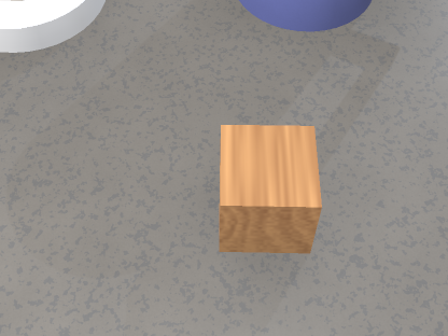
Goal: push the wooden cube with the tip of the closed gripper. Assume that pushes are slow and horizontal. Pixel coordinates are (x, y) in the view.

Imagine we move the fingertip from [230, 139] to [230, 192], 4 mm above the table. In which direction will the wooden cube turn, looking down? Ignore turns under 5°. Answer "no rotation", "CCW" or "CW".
CCW
